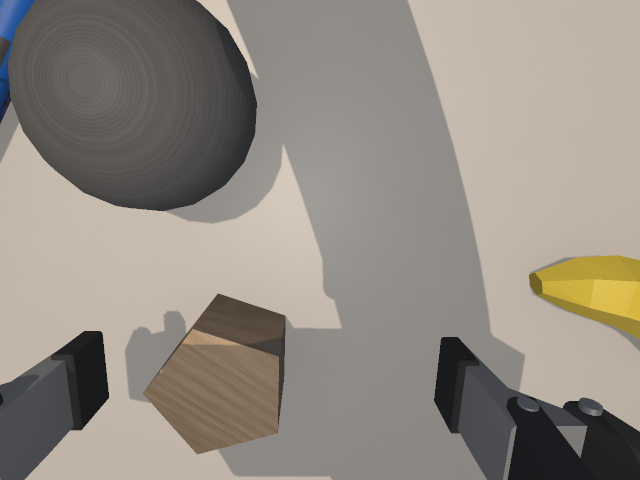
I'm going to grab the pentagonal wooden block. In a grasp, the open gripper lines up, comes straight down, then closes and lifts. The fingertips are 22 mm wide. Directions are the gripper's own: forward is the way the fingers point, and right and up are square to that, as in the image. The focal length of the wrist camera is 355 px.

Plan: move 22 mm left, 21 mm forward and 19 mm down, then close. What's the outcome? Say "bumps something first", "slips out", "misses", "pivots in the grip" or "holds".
holds

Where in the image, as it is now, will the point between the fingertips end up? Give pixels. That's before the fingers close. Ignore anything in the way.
(223, 380)

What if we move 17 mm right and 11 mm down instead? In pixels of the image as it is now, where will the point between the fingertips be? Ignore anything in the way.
(323, 396)

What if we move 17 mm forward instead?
(278, 342)

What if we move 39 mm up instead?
(275, 253)

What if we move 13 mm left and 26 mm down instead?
(236, 434)

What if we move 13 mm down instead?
(274, 400)

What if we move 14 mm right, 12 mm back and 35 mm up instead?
(322, 278)

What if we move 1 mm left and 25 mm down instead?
(269, 431)
